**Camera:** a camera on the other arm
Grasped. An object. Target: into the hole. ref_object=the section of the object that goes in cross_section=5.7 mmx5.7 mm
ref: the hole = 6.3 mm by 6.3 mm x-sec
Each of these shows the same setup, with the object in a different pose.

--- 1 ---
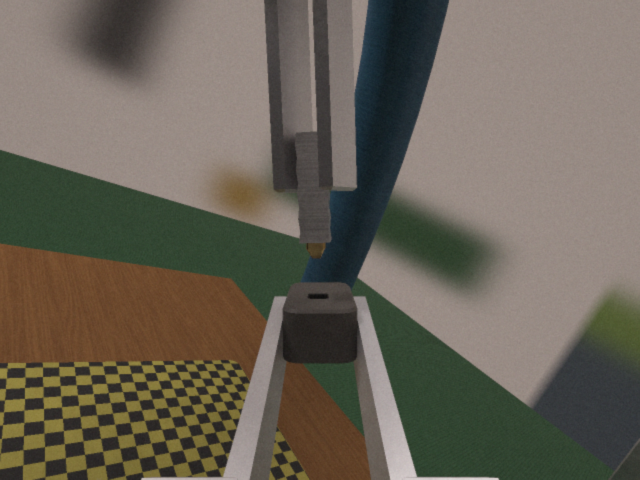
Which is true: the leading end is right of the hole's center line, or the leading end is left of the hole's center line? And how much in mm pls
0.5 mm left
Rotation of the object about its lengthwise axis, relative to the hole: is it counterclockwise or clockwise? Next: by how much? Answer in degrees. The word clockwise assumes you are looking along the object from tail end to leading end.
5° clockwise
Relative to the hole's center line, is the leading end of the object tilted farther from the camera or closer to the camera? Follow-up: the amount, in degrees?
0°
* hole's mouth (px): (318, 296)
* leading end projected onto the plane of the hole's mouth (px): (316, 297)
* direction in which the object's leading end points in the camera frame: [0.04, 0.99, 0.10]

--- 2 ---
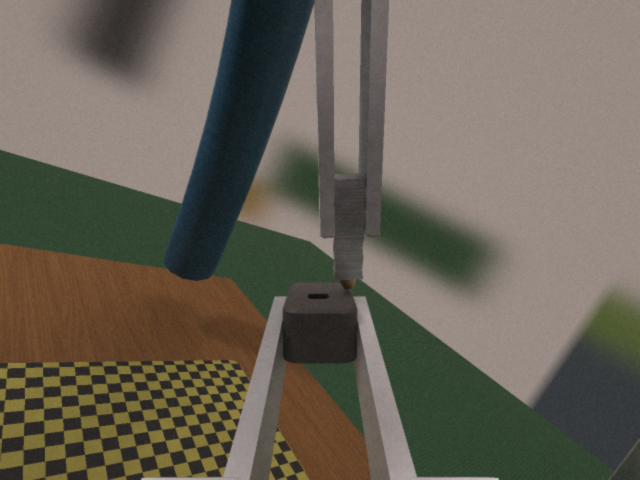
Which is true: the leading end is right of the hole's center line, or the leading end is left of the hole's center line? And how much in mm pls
9.9 mm right
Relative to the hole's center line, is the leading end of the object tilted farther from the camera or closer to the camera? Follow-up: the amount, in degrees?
15° farther
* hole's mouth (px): (318, 296)
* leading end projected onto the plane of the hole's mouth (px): (347, 291)
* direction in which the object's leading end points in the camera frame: [0.02, 0.93, 0.35]

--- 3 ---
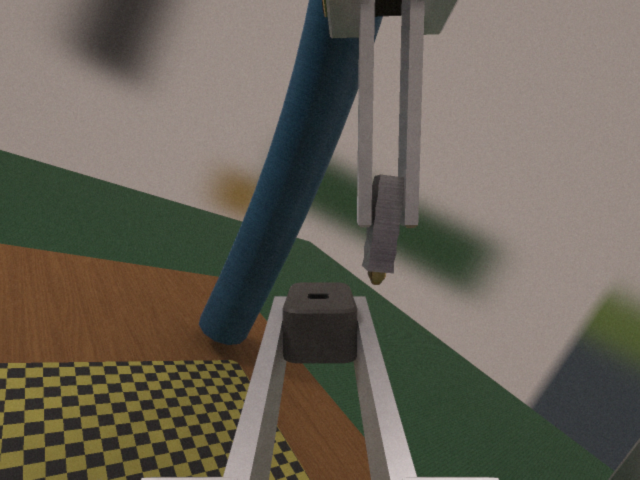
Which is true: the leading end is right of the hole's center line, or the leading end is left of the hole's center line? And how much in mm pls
19.8 mm right
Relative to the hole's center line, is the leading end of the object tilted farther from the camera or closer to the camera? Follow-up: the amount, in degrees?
0°
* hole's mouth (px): (318, 296)
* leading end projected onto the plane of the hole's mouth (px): (375, 287)
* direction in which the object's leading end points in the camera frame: [-0.11, 0.99, 0.11]

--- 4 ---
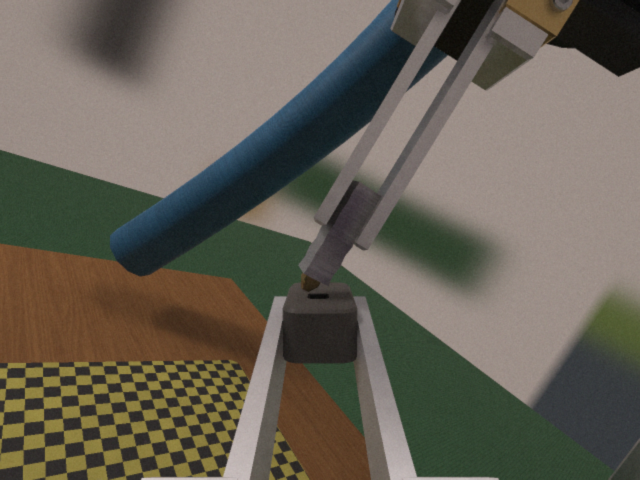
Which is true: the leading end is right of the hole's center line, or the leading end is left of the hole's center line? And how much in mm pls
4.6 mm left
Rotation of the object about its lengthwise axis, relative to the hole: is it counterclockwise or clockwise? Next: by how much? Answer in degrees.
16° counterclockwise
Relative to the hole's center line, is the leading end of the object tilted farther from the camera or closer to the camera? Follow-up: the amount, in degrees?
1° closer
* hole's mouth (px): (318, 296)
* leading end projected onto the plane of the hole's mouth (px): (304, 296)
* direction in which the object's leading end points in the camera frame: [-0.51, 0.85, 0.07]

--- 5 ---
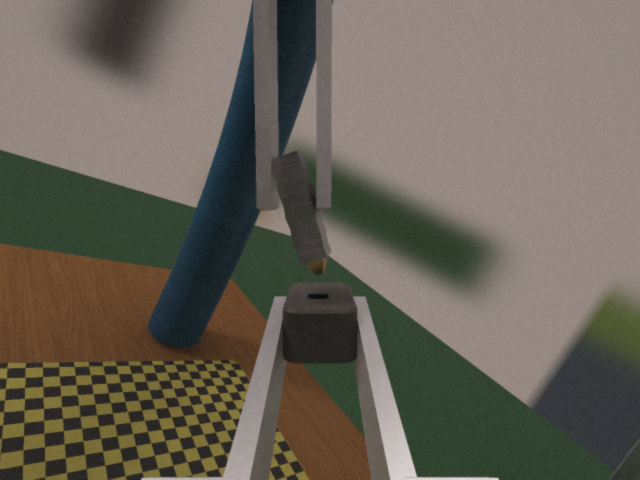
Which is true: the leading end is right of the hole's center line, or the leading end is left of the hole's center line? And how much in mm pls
0.7 mm right
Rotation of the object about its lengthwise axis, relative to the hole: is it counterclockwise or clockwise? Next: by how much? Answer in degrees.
10° clockwise
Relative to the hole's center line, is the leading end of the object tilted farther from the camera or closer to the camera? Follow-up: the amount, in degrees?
2° farther
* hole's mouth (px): (318, 296)
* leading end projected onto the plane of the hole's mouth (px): (320, 297)
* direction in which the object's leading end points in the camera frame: [0.27, 0.96, 0.13]

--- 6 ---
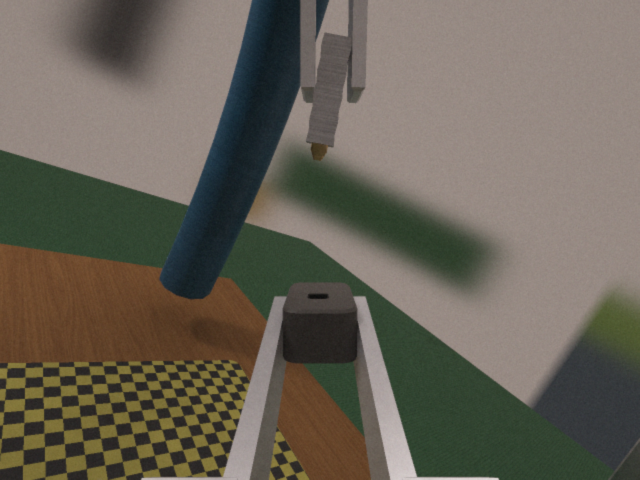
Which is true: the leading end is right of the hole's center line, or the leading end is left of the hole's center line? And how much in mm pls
0.3 mm left
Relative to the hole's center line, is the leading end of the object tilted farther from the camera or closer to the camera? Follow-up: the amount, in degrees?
6° farther
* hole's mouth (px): (318, 296)
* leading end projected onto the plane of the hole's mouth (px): (317, 288)
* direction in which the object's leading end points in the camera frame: [-0.17, 0.96, 0.20]

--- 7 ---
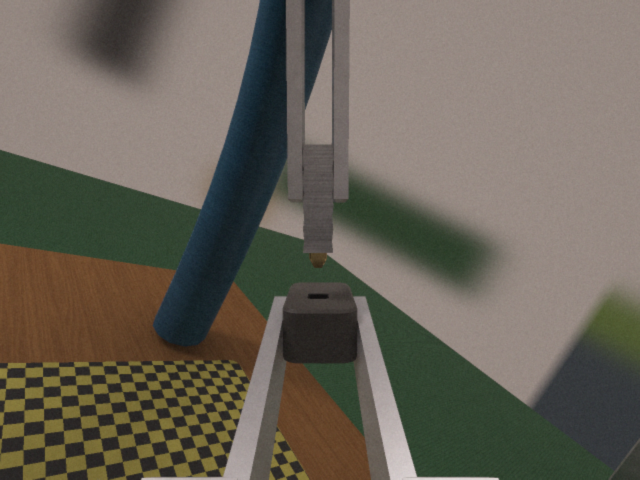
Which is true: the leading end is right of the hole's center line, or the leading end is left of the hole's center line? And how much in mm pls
0.0 mm
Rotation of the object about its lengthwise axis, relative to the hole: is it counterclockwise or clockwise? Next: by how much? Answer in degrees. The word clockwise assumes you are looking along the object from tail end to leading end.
0°
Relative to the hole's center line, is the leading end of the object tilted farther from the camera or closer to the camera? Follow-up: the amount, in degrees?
0°
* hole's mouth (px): (318, 296)
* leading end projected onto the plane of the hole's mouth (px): (318, 296)
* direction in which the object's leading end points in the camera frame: [0.00, 0.99, 0.10]

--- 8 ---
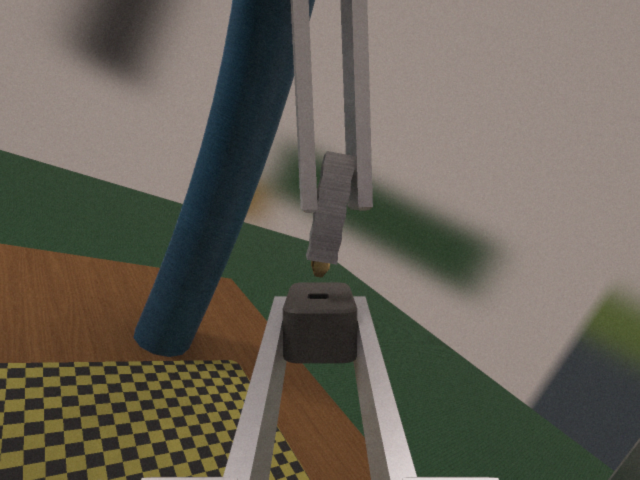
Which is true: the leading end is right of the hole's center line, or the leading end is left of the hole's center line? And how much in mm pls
0.0 mm
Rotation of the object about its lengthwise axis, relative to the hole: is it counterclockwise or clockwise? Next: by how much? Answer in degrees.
5° counterclockwise
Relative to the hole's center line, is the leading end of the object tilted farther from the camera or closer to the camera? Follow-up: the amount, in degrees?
1° closer
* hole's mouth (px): (318, 296)
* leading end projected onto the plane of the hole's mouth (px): (318, 298)
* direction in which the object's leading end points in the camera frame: [-0.17, 0.98, 0.09]
